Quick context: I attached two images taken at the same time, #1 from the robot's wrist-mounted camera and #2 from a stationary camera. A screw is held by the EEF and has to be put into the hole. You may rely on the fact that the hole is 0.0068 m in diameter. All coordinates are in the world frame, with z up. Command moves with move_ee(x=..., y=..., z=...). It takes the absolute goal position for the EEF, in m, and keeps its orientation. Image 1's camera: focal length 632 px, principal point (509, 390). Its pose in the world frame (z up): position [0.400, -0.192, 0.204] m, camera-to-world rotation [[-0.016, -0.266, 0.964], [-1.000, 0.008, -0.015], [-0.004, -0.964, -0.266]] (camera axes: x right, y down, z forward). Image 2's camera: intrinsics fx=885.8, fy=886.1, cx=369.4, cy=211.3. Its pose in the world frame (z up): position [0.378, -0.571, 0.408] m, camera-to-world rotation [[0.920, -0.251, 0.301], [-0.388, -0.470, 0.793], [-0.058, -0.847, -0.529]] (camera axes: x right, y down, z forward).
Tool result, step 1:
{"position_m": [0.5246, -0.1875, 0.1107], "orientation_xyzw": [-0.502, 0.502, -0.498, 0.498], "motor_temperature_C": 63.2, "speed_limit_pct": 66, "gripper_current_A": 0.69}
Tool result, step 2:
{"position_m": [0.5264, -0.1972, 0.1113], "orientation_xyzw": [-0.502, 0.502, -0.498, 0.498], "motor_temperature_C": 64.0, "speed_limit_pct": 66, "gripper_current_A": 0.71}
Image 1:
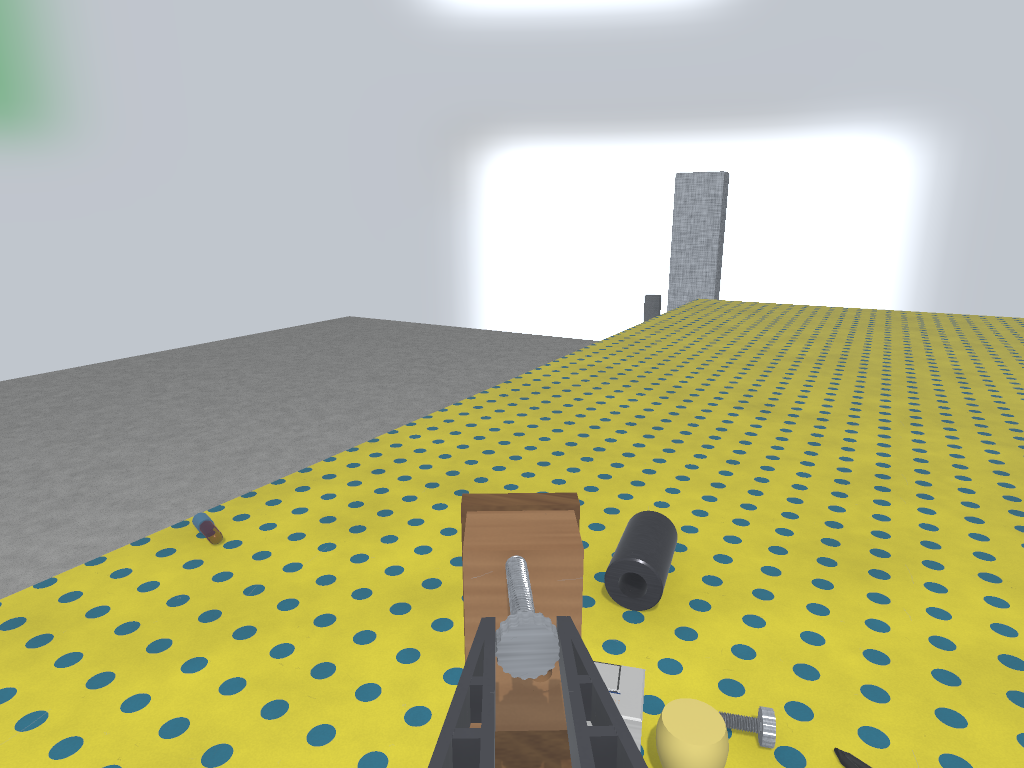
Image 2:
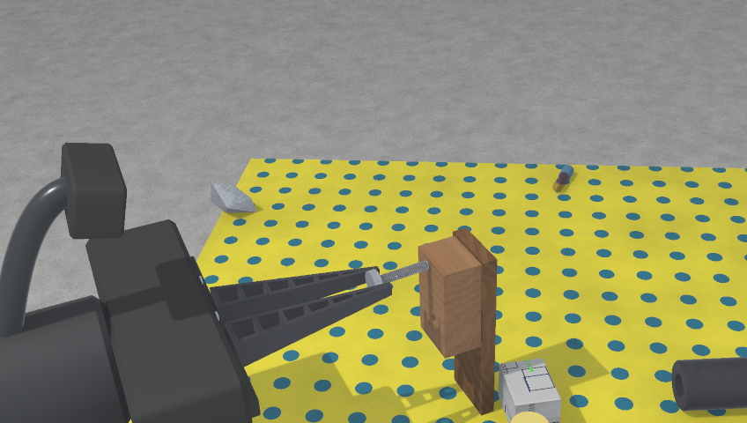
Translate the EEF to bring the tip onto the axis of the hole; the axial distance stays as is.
move_ee(x=0.5264, y=-0.2042, z=0.0762)
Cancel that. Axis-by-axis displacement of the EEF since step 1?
[0.0018, -0.0097, 0.0006]
